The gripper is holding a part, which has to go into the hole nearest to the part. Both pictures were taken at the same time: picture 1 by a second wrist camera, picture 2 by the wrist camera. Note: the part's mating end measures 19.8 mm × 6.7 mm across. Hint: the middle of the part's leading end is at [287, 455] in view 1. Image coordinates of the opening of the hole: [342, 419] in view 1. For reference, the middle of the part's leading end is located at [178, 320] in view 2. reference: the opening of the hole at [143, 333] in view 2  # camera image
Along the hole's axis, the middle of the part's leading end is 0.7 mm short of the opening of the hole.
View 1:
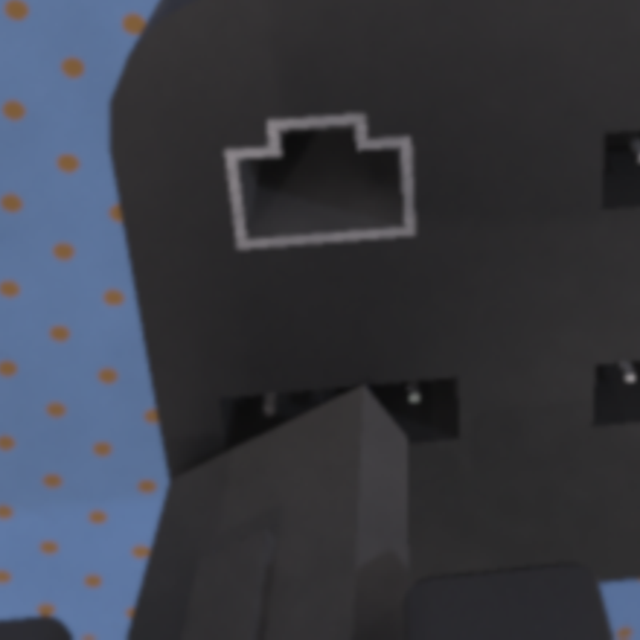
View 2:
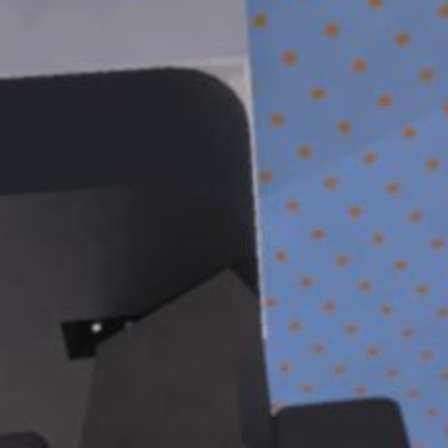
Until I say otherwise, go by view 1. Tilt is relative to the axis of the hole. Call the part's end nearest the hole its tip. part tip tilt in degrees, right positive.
3
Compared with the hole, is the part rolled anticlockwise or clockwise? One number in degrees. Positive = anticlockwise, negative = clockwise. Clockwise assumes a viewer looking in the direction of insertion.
29
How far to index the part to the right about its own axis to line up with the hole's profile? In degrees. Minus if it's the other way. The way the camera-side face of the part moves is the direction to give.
29
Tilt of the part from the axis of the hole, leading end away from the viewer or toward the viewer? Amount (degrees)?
Toward, 1°
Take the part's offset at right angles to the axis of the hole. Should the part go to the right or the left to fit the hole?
It should go to the right.
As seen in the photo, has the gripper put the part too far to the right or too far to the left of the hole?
It has put it too far to the left.
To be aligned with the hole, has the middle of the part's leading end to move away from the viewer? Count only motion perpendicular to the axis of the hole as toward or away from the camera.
No
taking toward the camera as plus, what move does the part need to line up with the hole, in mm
+3 mm
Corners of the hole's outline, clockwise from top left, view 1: [218, 398], [458, 376], [460, 439], [228, 460]
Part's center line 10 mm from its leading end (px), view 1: [270, 579]
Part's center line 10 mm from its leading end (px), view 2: [175, 402]
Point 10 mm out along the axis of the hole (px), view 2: [130, 417]
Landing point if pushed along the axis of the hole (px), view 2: [179, 315]
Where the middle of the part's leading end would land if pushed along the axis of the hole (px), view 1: [287, 448]
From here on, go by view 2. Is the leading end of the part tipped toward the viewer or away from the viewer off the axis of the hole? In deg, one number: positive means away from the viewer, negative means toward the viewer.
1
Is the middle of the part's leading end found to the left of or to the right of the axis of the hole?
Right
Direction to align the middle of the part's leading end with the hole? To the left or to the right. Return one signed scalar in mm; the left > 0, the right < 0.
4
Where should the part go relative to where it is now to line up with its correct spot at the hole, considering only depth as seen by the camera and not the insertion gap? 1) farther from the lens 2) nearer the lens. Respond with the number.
1
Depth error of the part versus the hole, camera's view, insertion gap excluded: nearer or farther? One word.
nearer
